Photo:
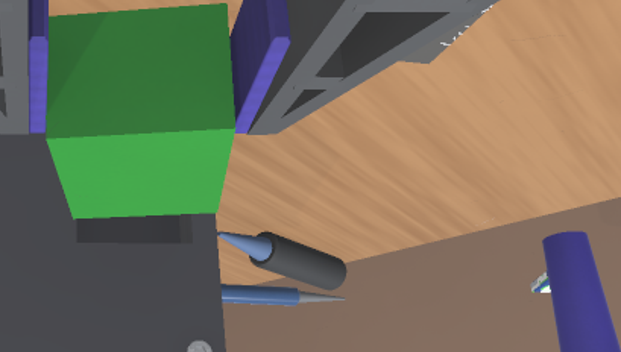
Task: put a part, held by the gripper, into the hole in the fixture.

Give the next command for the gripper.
Swing the part's back end 6° right and 8° away from the camera, pivoting on its tip. Move the part 9 mm away from the camera. Then guide it straight in.
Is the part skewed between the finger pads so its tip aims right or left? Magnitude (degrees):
right, 8°
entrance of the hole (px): (133, 203)
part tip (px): (142, 166)
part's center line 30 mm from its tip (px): (138, 94)
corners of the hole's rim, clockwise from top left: (75, 165), (188, 165), (193, 243), (76, 243)
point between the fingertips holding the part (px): (136, 92)
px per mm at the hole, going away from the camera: 4.3
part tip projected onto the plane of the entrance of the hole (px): (122, 242)
